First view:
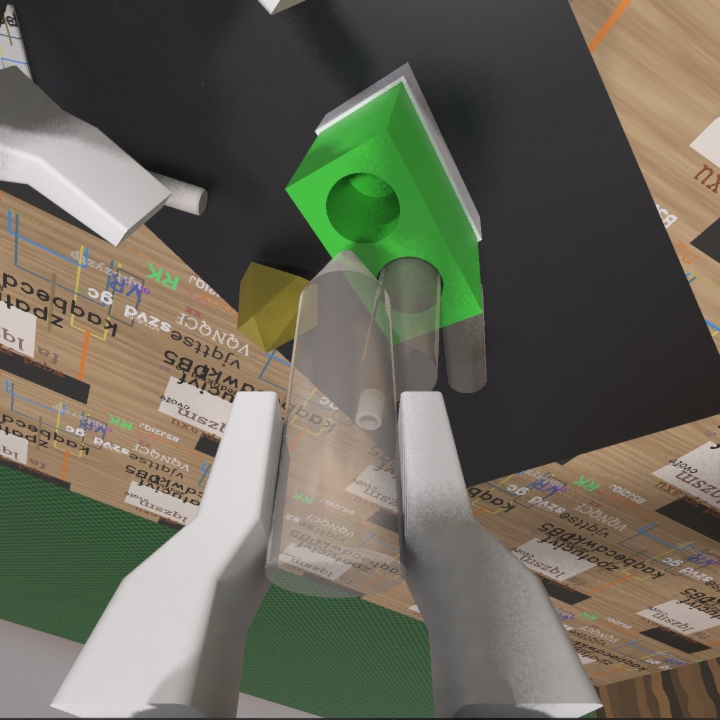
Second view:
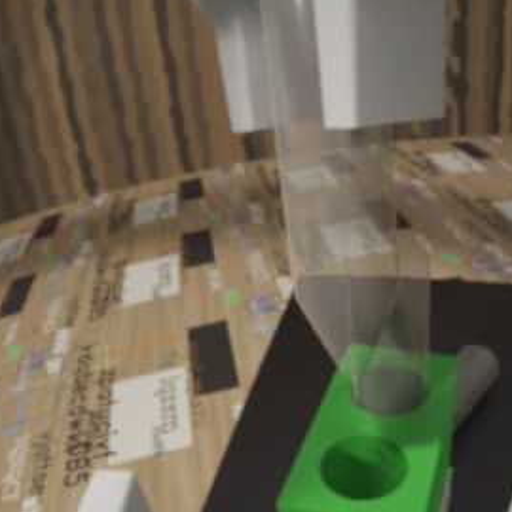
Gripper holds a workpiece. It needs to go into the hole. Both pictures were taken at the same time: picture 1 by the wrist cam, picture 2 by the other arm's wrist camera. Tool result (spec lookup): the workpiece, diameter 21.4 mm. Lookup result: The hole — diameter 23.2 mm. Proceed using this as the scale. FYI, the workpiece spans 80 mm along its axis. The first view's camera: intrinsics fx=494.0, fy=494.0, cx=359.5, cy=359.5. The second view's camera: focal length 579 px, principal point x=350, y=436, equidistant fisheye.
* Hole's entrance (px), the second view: x=364, y=466
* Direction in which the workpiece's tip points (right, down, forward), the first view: [0.00, -0.73, 0.68]
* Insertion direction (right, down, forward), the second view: [0.05, 0.71, 0.70]
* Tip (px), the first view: x=346, y=258

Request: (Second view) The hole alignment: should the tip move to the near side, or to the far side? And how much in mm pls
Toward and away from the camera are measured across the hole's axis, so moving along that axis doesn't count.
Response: 0.8 mm to the far side

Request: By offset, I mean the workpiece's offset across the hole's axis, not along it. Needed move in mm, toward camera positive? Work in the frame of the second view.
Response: -0.8 mm
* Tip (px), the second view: x=354, y=371
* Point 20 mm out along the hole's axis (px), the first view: x=353, y=241
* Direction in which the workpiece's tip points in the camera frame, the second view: [0.08, 0.82, 0.57]
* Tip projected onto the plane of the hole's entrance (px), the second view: x=360, y=468
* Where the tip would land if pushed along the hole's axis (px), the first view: x=362, y=206
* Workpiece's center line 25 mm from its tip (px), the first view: x=344, y=324
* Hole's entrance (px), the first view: x=362, y=209

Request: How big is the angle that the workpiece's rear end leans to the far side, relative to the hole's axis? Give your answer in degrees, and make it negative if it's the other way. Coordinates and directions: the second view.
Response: 10
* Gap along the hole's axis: 31.6 mm

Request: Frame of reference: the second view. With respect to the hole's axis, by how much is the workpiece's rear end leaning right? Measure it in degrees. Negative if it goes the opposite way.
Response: -2

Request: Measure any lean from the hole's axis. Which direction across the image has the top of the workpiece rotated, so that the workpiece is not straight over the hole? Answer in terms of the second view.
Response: Left

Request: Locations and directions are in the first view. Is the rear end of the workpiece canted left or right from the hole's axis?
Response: Right

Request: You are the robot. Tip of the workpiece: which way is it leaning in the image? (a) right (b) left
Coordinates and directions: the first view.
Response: b

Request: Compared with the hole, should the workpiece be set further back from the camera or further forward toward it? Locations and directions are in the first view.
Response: Further back

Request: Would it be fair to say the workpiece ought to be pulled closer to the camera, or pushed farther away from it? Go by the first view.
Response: pushed
